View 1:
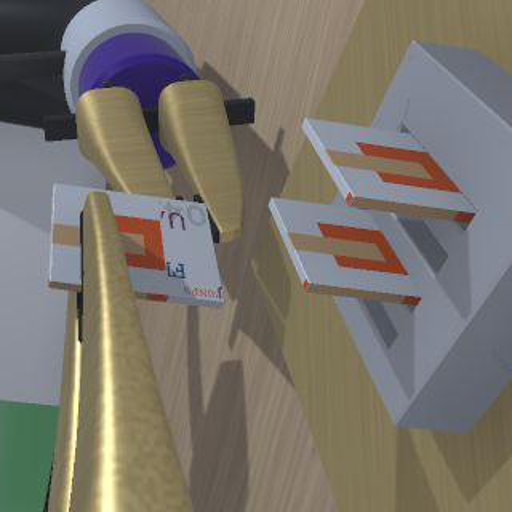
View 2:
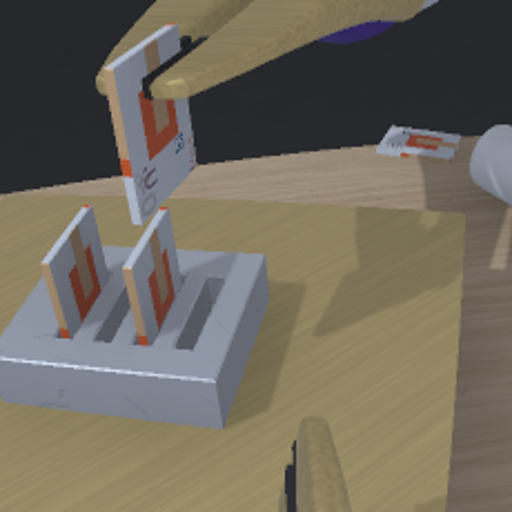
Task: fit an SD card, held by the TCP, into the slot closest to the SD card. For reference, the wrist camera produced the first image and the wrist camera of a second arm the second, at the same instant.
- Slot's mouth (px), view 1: [362, 289]
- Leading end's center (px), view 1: [213, 252]
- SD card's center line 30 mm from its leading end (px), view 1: [61, 233]
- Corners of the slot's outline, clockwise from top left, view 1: [342, 236], [396, 334], [386, 349], [334, 251]
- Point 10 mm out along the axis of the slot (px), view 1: [314, 282]
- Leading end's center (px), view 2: [166, 194]
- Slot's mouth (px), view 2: [200, 309]
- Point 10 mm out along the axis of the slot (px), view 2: [194, 273]
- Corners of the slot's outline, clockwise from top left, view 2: [207, 275], [224, 276], [192, 348], [173, 346]
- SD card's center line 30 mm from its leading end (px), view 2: [143, 54]
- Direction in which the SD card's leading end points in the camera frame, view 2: [0.07, 0.76, 0.64]
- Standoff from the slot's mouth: 30.9 mm
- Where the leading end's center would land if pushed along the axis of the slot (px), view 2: [187, 315]
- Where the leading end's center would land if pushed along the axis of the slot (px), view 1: [363, 272]
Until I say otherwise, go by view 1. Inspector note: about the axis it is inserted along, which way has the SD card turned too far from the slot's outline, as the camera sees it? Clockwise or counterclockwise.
clockwise
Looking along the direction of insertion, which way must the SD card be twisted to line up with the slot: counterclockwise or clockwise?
counterclockwise
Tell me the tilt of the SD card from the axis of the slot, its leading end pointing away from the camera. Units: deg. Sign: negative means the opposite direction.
0
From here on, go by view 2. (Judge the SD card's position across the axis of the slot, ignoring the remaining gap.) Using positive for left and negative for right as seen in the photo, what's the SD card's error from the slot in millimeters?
+3.1 mm
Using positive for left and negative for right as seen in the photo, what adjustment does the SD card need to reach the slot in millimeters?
-3.1 mm
